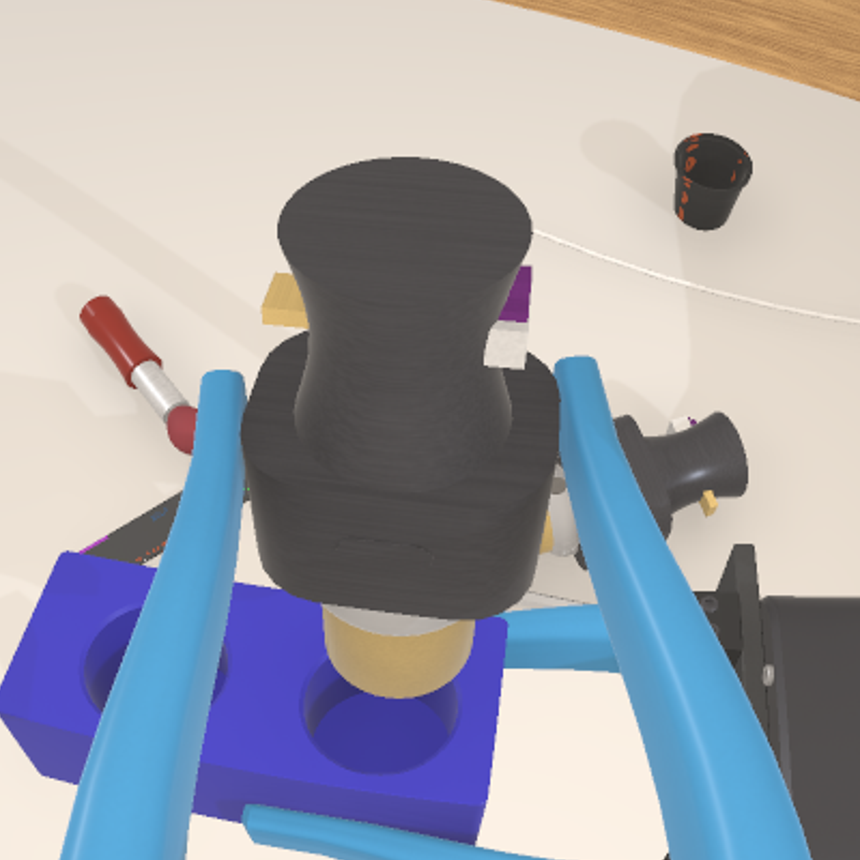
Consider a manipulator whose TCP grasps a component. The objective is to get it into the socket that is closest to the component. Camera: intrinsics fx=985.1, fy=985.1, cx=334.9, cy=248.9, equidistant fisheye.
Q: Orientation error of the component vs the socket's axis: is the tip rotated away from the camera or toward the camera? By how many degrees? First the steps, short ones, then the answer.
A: Tip at x=398, y=637
50 mm back along its center line: x=402, y=483
If it were straight, that would be at x=401, y=486
The difference has a component of 3.1 px away from the camera
At about 4.63 px/mm, that's 3.1 / 4.63 = 0.7 mm
Its tail end leans asin(0.7 / 50) = 1° that way, so its tip points toward the camera
=> toward, 1°
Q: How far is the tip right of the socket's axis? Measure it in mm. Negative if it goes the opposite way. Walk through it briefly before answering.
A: Tip at x=398, y=637, socket at x=380, y=702
Gap along the axis ≈ 18.9 mm
Pushed straight in, it lands at x=397, y=680
Its miss has a component of 16.6 px right
Scale that way ≈ 4.61 px/mm
Offset = 16.6 / 4.61 = 3.6 mm
=> 3.6
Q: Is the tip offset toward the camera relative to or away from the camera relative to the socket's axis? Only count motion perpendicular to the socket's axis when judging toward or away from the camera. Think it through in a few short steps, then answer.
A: Tip at x=398, y=637, socket at x=380, y=702
Gap along the axis ≈ 18.9 mm
Pushed straight in, it lands at x=397, y=680
Its miss has a component of 22.2 px away from the camera
Scale that way ≈ 3.96 px/mm
Offset = 22.2 / 3.96 = 5.6 mm
=> away
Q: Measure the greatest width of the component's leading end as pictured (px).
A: 140 px
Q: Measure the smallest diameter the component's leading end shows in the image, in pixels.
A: 116 px
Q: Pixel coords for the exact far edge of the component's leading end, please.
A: x=398, y=581
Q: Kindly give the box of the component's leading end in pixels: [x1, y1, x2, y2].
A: [328, 581, 468, 698]
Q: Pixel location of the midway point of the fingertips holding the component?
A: x=400, y=387
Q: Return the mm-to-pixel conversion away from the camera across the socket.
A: 4.0
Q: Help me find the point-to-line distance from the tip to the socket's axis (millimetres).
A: 6.7 mm
